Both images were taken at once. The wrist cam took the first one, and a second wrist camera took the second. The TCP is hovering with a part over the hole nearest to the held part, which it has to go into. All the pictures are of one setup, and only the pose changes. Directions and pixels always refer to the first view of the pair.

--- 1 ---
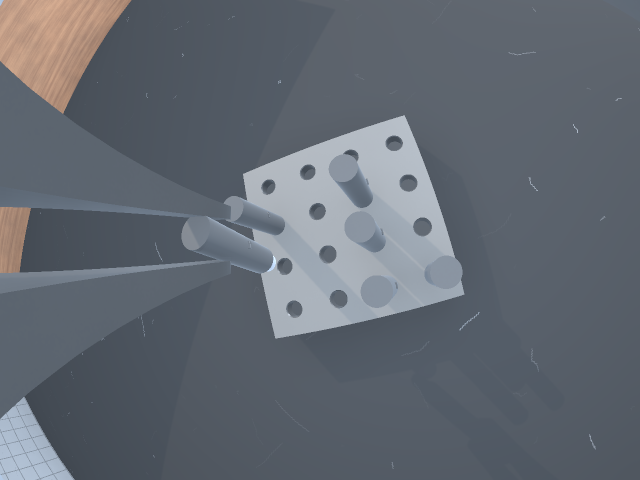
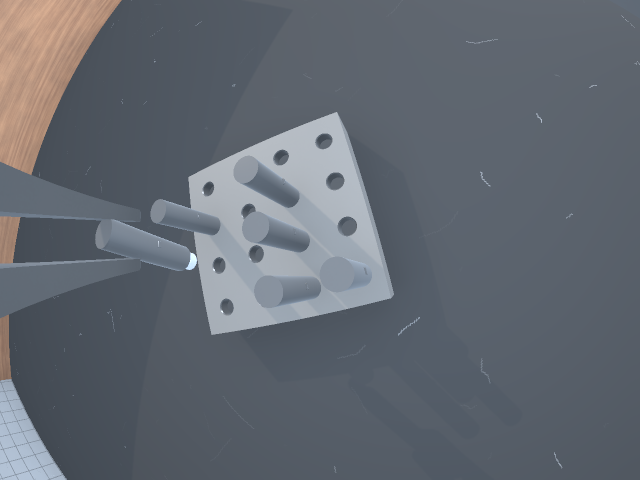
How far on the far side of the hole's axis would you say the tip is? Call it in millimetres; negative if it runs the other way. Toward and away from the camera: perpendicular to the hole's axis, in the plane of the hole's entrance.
-5.5

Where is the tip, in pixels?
[268, 262]

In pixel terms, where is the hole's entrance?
[284, 266]

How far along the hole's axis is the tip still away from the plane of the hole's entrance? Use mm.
29.7 mm

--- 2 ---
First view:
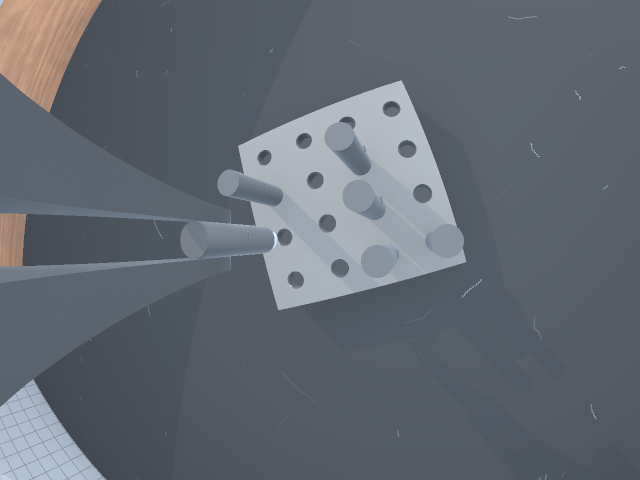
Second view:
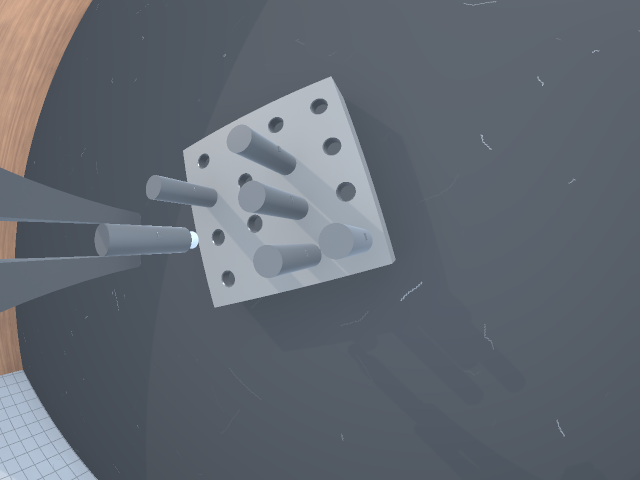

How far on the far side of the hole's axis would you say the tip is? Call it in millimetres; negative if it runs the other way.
-5.8

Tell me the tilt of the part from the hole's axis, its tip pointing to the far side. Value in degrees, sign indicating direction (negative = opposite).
0

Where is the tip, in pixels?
[270, 239]

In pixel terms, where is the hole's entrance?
[284, 237]

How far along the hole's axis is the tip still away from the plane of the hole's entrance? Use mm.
27.5 mm

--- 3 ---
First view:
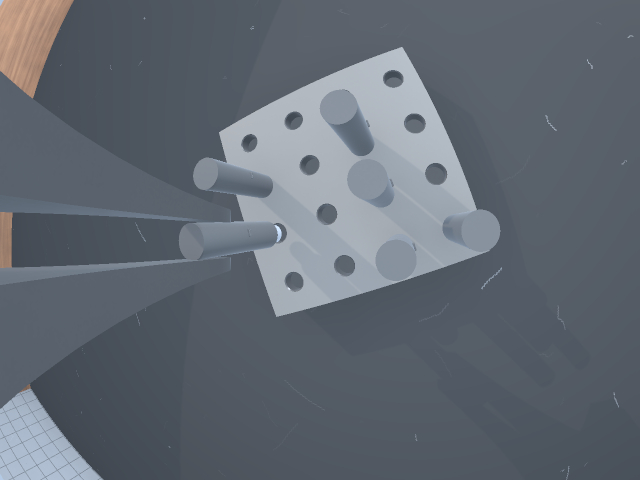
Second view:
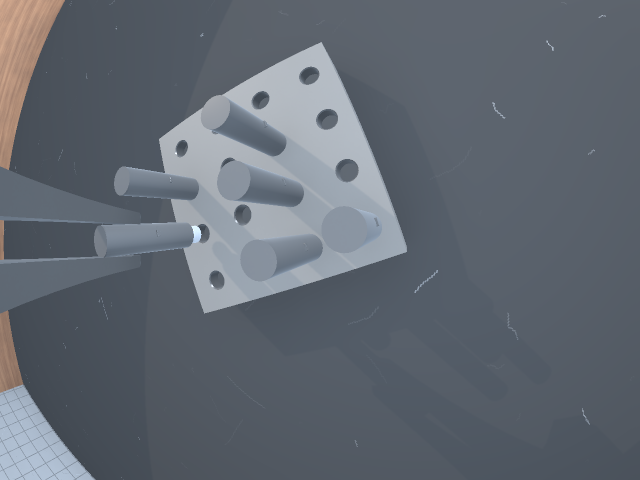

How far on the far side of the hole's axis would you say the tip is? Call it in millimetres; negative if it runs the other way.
-1.5

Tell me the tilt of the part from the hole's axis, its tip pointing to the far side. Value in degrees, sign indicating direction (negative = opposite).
-5

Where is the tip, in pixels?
[274, 233]

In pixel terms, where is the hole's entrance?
[277, 233]

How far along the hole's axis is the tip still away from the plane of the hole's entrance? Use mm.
6.8 mm

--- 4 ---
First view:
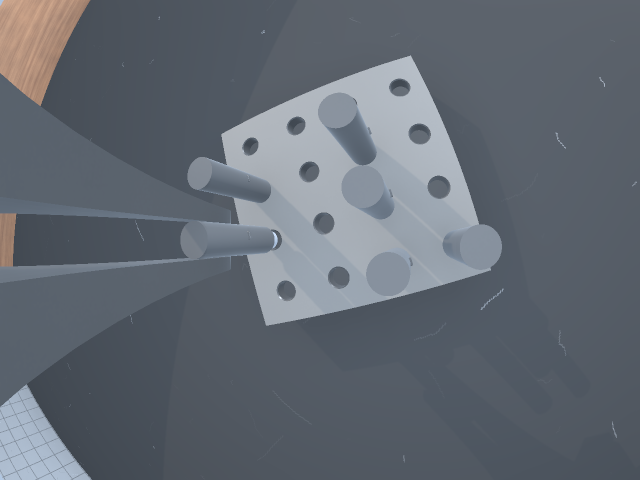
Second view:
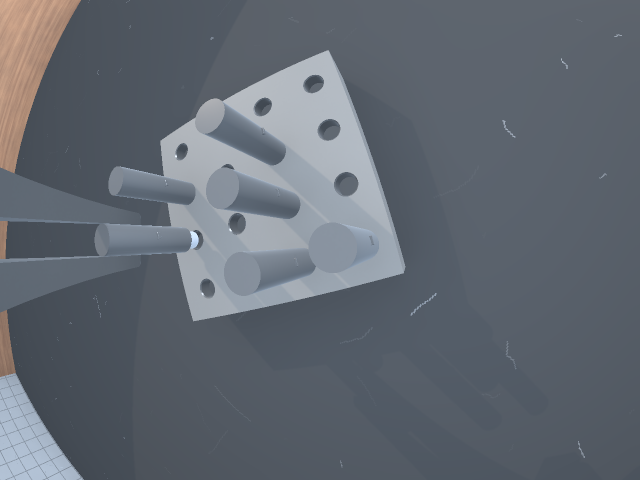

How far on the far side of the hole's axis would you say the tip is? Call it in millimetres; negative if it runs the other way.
0.0

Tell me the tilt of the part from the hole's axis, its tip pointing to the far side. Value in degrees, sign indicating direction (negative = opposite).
0

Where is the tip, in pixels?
[270, 239]

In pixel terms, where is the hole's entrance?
[272, 239]

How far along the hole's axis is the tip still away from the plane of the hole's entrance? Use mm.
2.4 mm

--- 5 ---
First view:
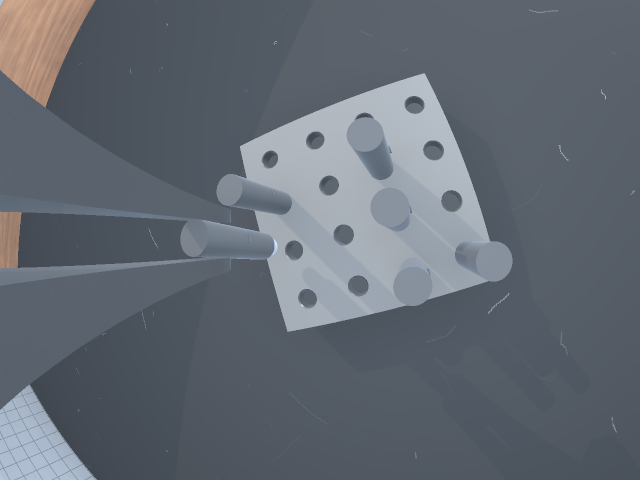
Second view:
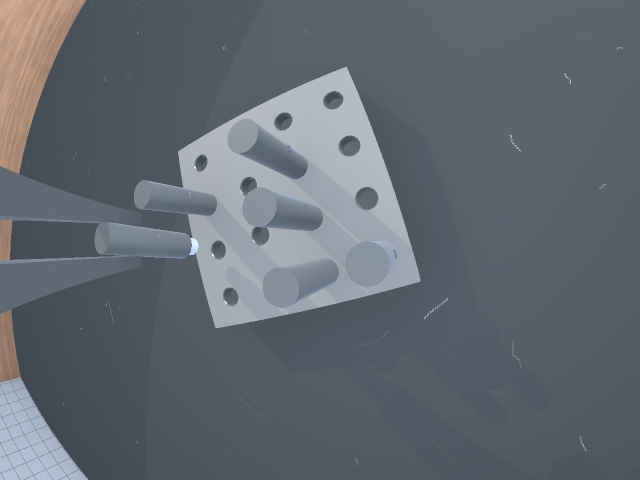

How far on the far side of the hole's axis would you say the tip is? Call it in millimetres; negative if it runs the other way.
6.3

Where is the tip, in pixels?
[269, 247]

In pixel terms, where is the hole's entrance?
[293, 250]

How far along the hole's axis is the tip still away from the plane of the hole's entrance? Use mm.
11.9 mm
